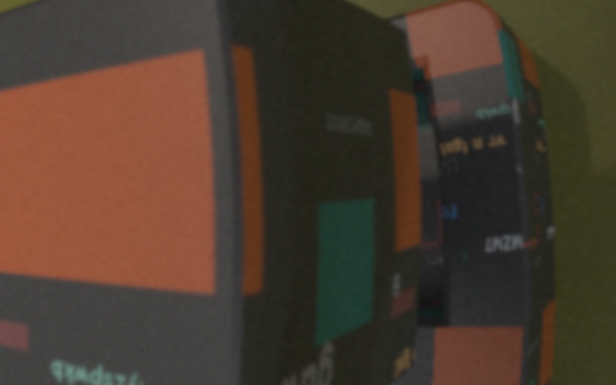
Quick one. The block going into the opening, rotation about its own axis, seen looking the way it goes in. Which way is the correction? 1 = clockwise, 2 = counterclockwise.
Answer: 2
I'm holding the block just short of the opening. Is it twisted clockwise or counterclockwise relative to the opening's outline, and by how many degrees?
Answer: Clockwise, 4 degrees.
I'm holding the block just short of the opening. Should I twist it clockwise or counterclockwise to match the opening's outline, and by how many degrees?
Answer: Counterclockwise, 4 degrees.
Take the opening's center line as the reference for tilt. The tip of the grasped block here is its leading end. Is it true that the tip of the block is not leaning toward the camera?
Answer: Yes
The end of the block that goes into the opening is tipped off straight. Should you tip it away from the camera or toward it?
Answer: toward
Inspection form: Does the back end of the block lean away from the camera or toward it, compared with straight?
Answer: The back end leans 2° toward the camera.
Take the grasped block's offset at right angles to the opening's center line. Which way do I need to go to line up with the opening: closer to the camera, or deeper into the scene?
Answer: Deeper into the scene.
